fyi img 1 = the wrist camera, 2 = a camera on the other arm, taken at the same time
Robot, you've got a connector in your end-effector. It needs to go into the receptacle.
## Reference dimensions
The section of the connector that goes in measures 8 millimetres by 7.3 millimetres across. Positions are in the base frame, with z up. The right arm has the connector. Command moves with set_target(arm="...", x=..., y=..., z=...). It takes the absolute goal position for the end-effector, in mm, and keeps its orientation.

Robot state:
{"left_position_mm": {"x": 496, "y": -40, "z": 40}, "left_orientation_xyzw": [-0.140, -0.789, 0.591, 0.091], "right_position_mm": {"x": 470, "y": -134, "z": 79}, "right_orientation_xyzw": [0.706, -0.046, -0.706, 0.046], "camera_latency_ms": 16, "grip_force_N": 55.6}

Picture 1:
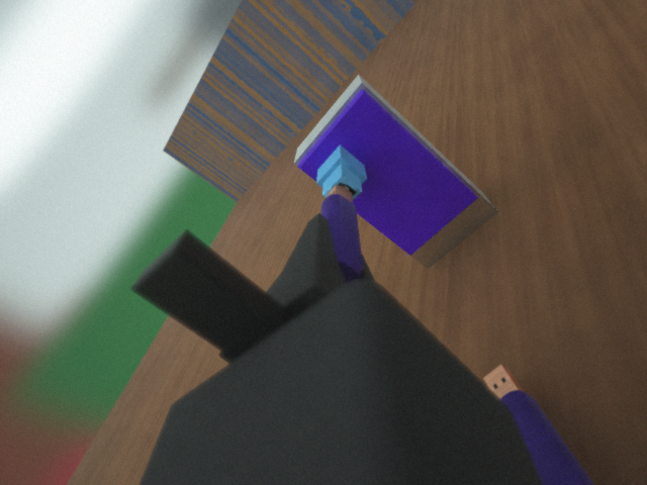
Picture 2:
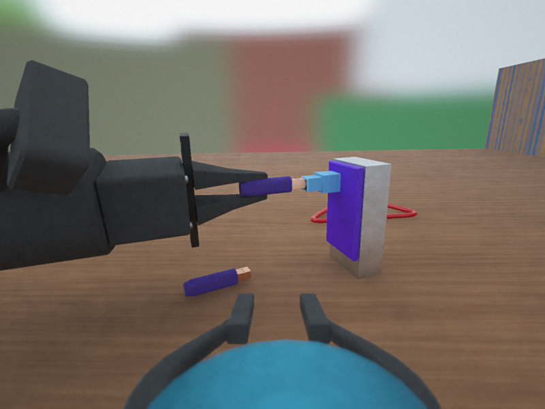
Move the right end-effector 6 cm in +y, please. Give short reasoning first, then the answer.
Now at {"x": 470, "y": -134, "z": 79}
Move by {"x": 0, "y": 60, "z": 0}
x: 470 + 0 = 470
y: -134 + 60 = -74
z: 79 + 0 = 79
Answer: set_target(arm="right", x=470, y=-74, z=79)
